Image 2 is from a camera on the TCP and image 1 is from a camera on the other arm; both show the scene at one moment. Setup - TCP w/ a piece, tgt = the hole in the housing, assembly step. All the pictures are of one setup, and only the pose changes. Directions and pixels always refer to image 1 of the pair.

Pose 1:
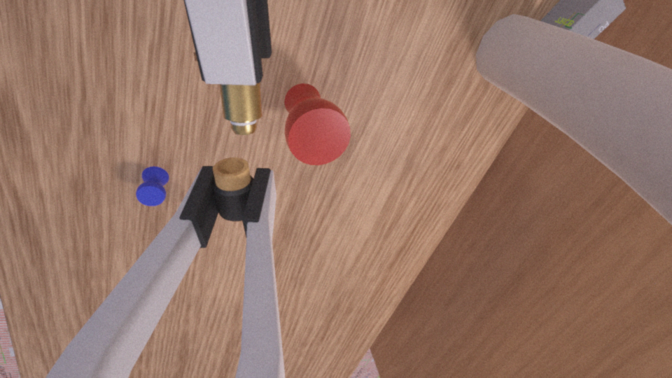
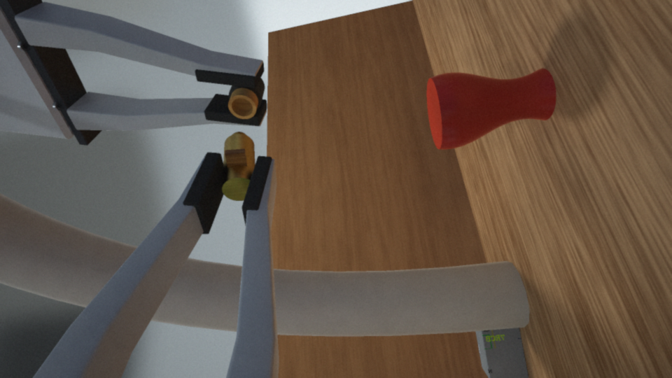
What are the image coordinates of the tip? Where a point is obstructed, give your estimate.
x=244, y=131
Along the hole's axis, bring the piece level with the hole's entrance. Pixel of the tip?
x=249, y=166

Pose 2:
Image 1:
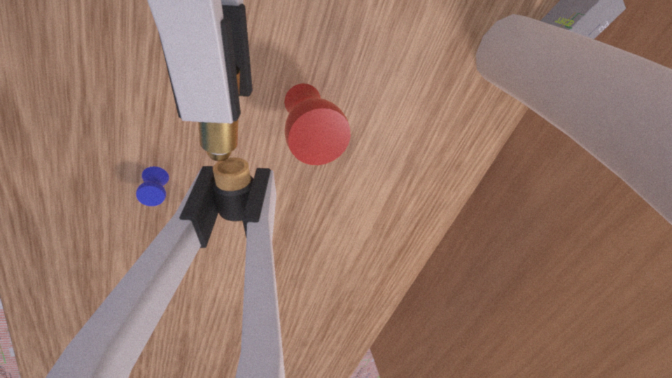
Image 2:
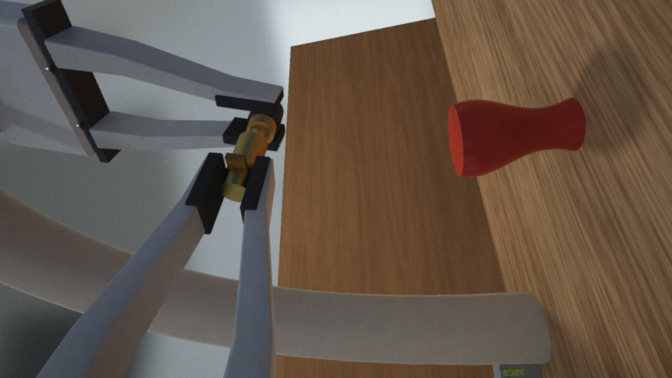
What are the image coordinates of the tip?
x=219, y=155
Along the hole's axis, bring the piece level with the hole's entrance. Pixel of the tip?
x=221, y=166

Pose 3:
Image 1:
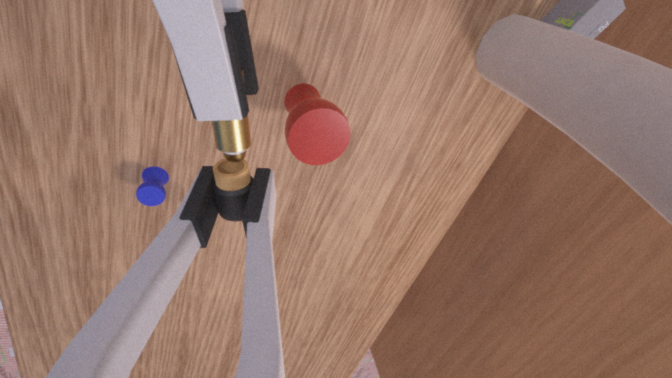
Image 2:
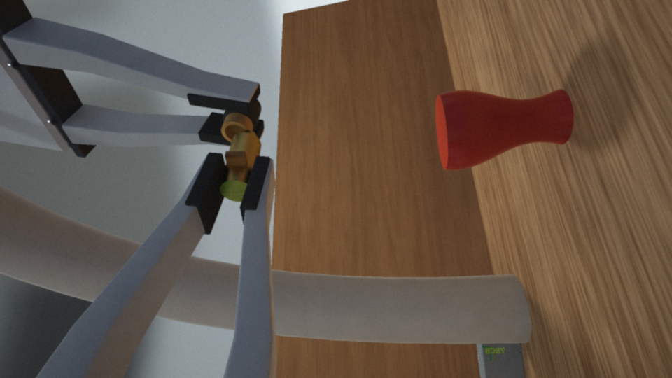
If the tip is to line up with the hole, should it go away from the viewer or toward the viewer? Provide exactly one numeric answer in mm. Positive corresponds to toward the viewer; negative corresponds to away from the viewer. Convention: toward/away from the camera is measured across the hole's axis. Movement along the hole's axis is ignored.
6
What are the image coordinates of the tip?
x=235, y=157
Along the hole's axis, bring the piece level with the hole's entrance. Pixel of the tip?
x=235, y=158

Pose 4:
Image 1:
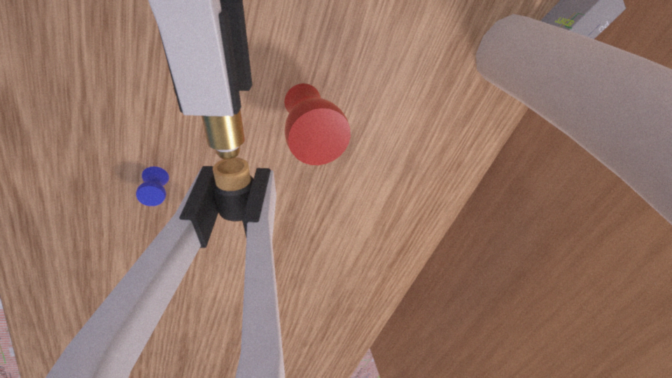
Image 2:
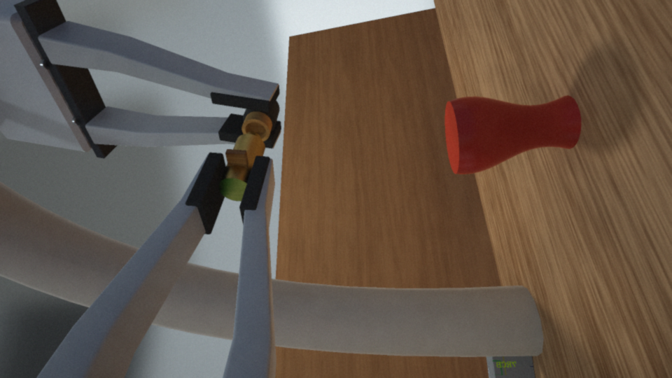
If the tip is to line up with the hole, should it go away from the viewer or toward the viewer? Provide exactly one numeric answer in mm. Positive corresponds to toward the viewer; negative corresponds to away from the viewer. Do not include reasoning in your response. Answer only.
0
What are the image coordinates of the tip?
x=228, y=154
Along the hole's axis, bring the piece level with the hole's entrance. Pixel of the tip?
x=230, y=166
